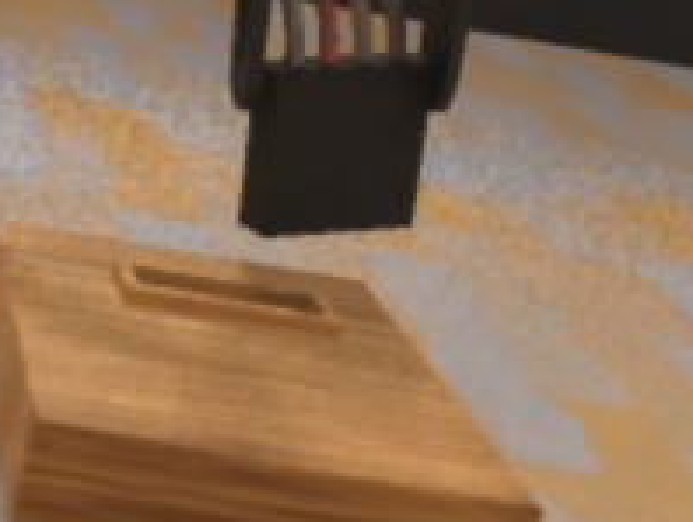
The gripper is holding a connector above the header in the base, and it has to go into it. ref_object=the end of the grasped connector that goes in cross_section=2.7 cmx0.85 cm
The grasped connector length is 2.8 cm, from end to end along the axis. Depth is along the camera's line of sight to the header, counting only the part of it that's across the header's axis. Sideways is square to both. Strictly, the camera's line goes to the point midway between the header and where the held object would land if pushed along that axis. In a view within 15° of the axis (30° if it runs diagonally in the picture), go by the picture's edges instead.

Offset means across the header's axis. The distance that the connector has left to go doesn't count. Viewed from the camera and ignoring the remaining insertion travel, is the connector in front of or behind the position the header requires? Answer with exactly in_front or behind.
behind
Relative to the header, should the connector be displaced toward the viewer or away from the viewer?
Toward the viewer
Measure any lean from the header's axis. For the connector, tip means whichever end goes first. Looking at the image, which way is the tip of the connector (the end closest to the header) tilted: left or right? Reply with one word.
right
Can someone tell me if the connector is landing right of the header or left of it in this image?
It's landing right of it.
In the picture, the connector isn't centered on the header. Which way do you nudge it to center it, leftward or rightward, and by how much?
Leftward, 11.4 mm
